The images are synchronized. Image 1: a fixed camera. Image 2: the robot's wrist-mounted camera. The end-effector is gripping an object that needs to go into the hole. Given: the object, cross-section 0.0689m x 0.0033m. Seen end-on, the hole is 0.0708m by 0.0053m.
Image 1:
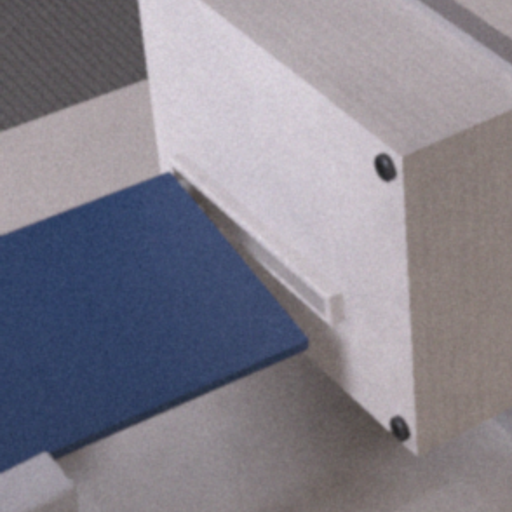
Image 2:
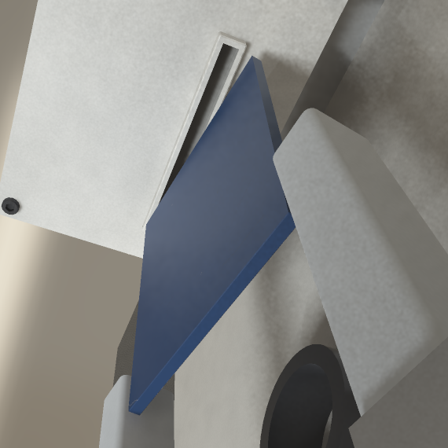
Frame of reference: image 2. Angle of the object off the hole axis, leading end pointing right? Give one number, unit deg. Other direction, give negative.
1
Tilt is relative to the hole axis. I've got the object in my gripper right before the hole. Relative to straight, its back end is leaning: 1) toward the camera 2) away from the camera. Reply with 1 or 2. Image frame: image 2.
2
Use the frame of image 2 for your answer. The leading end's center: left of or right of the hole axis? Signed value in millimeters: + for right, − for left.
3.0
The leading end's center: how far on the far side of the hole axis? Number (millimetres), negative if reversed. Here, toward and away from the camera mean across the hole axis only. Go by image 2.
-1.0
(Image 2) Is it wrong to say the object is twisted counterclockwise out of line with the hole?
Yes
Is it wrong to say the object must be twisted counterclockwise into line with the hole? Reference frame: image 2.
No
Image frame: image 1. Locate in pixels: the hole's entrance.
(246, 239)
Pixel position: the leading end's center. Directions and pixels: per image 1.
(237, 256)
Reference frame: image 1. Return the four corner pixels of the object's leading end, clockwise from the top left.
(170, 170), (309, 339), (309, 348), (170, 180)
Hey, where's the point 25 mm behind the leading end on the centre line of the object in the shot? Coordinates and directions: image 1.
(147, 293)
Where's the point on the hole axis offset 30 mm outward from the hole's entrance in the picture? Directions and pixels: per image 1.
(140, 285)
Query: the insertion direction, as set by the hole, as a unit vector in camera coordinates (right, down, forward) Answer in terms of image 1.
[0.79, -0.37, 0.50]
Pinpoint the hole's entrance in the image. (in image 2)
(189, 148)
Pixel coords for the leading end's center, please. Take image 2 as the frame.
(198, 150)
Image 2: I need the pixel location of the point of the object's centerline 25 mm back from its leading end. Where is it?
(198, 188)
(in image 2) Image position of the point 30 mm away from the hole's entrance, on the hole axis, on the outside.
(190, 190)
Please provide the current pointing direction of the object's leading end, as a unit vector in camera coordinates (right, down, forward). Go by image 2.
[0.04, -0.66, 0.75]
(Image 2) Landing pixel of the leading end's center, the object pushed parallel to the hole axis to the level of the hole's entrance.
(197, 145)
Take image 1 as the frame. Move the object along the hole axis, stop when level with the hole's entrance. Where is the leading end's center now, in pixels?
(251, 250)
